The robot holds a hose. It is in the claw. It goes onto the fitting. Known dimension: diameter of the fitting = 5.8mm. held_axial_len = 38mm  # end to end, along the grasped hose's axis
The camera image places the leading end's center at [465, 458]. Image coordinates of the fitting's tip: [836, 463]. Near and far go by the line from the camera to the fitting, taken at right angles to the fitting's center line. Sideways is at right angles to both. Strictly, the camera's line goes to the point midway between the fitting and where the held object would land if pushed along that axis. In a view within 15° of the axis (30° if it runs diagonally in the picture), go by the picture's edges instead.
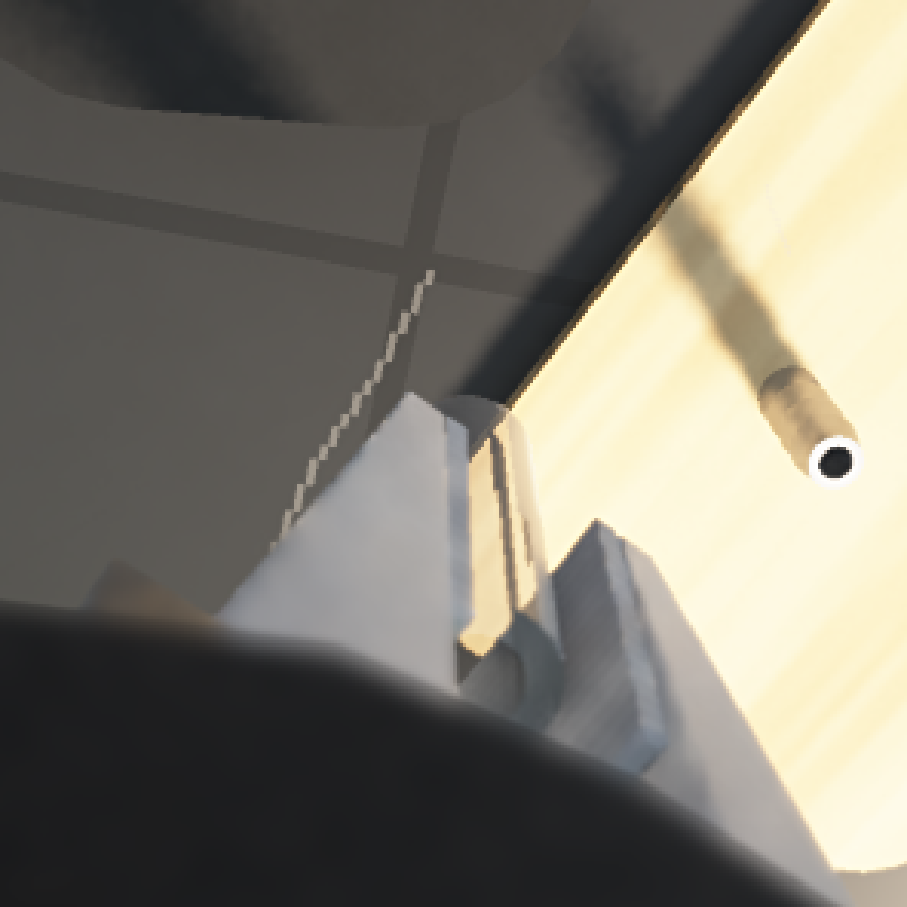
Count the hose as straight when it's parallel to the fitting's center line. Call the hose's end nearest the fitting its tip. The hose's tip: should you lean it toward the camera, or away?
toward
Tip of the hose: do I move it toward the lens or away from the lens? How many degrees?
Toward the lens, 3°
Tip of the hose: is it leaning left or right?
Right.
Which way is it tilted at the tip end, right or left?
right
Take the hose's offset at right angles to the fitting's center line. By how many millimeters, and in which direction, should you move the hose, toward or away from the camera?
15 mm away from the camera
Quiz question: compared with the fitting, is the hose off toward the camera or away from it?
Toward it
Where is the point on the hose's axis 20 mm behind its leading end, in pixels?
[468, 559]
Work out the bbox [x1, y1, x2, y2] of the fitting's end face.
[808, 437, 863, 488]
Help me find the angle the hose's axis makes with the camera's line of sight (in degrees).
20
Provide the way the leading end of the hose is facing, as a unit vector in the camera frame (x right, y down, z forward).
[-0.01, -0.37, 0.93]
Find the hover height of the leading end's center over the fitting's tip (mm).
2
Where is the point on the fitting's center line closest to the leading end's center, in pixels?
[843, 473]
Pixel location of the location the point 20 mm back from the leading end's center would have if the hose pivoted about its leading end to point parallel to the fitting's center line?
[485, 570]
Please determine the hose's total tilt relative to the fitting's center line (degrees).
4
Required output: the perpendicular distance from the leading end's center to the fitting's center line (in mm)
30
